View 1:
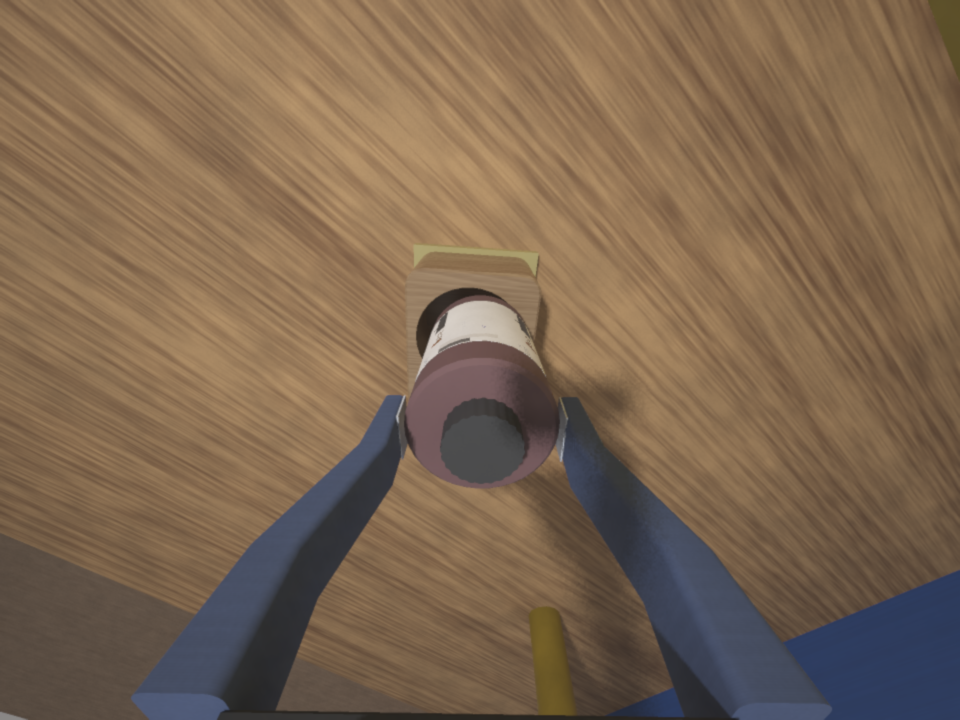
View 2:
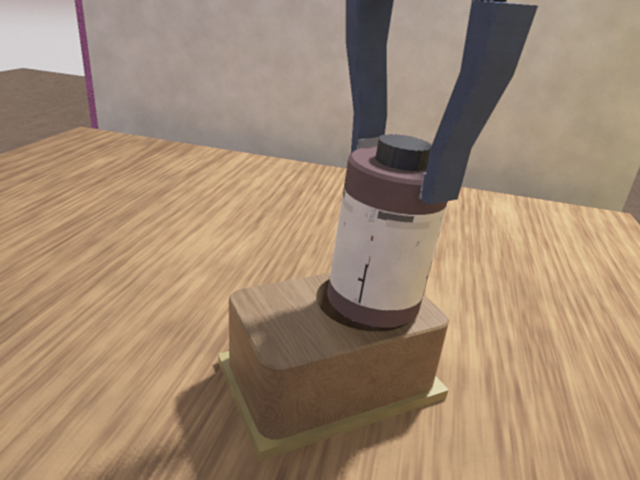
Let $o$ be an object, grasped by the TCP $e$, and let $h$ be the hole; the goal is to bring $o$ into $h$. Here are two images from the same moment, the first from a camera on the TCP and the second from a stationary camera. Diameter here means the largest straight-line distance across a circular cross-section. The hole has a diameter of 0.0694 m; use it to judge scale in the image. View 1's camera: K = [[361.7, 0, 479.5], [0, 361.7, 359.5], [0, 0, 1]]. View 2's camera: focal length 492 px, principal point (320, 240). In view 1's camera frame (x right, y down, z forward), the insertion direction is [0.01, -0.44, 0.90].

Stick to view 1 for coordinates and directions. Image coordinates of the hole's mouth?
(469, 339)

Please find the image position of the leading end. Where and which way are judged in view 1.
(480, 342)

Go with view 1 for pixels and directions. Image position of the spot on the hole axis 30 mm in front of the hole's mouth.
(467, 360)

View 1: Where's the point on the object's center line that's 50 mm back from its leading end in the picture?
(480, 377)

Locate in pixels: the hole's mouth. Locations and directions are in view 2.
(366, 299)

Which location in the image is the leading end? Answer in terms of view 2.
(372, 300)

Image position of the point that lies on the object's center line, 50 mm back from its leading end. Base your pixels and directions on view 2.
(386, 234)

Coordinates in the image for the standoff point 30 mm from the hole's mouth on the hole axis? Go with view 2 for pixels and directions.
(372, 261)

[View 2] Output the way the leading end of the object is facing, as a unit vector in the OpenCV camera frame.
[-0.12, 0.88, 0.45]

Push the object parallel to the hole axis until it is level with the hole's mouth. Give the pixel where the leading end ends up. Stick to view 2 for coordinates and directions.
(372, 305)

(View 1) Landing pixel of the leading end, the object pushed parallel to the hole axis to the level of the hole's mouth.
(480, 340)

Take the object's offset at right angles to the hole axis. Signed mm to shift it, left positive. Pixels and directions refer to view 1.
7.2 mm

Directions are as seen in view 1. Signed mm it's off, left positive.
-7.2 mm

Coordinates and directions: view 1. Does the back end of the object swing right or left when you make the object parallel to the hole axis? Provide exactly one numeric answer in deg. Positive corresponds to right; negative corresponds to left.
-1

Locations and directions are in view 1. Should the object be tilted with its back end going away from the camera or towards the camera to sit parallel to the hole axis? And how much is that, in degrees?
Away, 2°

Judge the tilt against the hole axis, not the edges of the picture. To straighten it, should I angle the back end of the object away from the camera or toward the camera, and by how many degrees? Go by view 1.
Away from the camera, 2 degrees
